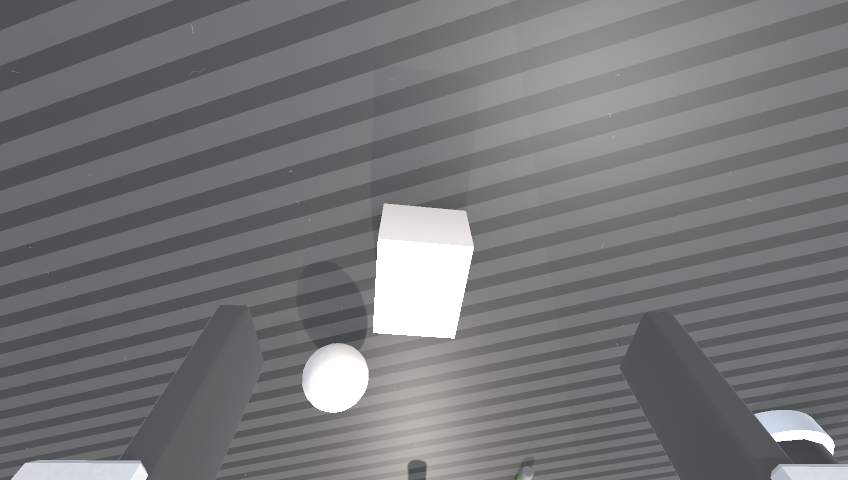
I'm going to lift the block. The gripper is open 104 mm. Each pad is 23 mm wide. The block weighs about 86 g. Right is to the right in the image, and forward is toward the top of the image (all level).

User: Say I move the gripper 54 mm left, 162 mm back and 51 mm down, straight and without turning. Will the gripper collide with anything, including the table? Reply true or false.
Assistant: false

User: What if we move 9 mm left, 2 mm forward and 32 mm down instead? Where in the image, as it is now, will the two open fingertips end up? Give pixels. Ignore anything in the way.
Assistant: [266, 260] and [562, 266]

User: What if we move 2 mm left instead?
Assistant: [254, 332] and [622, 337]

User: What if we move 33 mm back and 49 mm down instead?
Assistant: [316, 305] and [554, 309]

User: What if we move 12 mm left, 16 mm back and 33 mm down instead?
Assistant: [266, 299] and [543, 303]
